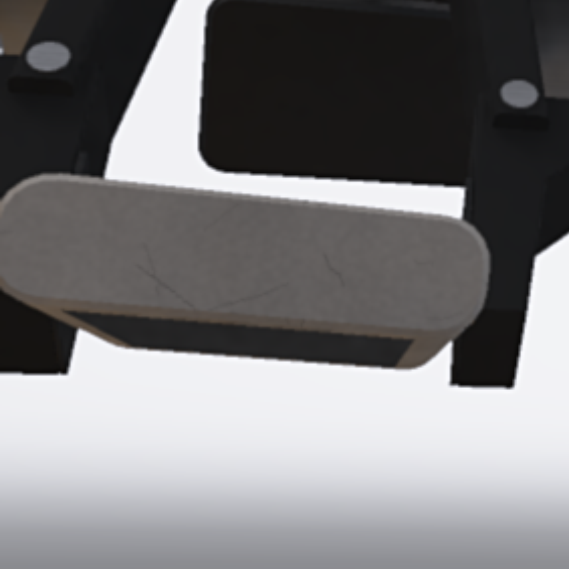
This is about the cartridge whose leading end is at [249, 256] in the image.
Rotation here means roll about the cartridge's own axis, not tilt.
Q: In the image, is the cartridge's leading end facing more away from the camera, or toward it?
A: Toward

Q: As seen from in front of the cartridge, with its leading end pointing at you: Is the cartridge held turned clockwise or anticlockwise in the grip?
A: Clockwise

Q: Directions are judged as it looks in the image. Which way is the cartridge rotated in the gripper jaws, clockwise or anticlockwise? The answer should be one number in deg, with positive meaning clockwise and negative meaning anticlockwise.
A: 2.6
